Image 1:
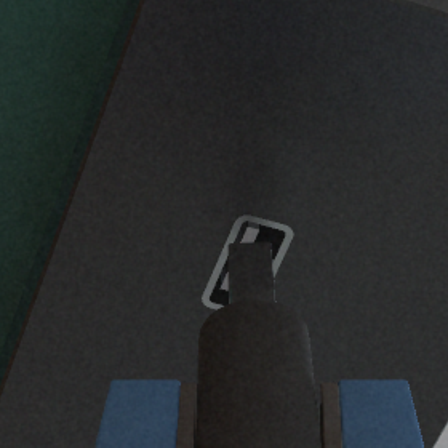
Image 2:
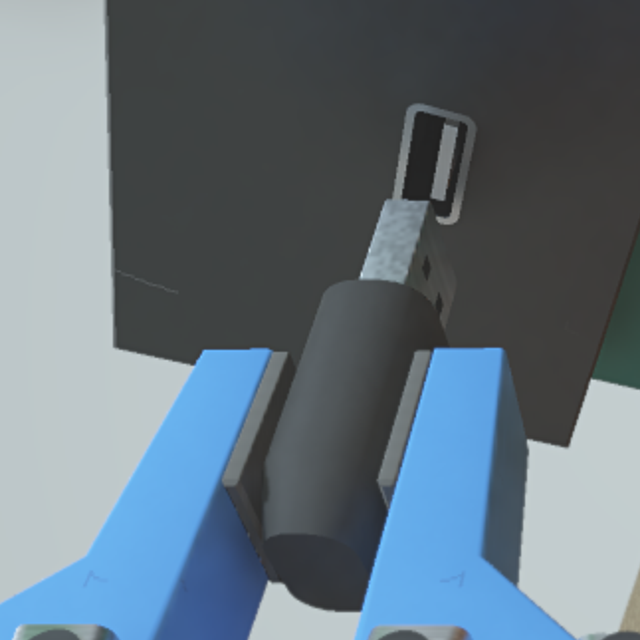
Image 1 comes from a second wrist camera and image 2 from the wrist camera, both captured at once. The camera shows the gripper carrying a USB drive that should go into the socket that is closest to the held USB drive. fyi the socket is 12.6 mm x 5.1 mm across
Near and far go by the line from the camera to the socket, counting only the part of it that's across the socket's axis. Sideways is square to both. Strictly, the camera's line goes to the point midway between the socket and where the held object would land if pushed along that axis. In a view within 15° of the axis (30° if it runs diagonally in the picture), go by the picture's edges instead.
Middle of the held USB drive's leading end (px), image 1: (249, 289)
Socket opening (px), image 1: (247, 266)
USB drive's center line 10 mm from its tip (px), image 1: (253, 357)
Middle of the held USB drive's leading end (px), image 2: (422, 242)
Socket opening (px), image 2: (433, 166)
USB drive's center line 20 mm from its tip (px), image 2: (373, 408)
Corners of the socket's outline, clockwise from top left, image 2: (415, 109), (468, 123), (450, 219), (399, 206)
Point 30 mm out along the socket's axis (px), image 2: (361, 385)
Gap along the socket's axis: 7.1 mm
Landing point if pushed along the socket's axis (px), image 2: (437, 196)
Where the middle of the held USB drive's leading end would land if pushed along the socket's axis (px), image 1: (250, 240)
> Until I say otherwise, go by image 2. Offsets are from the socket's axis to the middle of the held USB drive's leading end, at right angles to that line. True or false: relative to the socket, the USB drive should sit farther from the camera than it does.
False
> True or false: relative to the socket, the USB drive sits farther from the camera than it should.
True
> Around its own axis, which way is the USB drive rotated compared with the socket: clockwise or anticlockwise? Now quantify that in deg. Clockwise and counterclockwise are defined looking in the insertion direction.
Anticlockwise, 19.3 degrees
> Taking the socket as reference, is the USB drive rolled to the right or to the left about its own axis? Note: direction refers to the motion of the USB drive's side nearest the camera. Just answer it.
Left
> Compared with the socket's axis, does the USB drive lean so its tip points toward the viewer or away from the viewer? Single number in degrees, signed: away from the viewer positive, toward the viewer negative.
-6.9
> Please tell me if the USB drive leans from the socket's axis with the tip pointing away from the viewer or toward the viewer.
Toward
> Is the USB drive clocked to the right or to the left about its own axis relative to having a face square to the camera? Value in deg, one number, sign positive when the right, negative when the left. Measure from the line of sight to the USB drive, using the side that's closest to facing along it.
-23.9
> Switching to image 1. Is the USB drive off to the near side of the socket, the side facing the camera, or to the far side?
near
